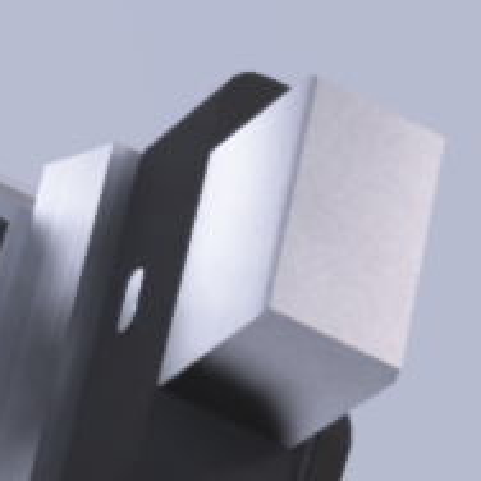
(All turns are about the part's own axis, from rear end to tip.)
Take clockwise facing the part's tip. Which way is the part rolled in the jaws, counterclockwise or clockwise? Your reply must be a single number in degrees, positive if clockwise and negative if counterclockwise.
0
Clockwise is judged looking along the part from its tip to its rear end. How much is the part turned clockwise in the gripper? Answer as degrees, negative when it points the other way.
0
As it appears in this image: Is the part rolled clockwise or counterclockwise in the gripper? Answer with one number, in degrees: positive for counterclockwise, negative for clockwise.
0
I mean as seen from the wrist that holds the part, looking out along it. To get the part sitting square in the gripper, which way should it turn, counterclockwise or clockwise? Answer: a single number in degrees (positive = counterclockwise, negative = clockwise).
0
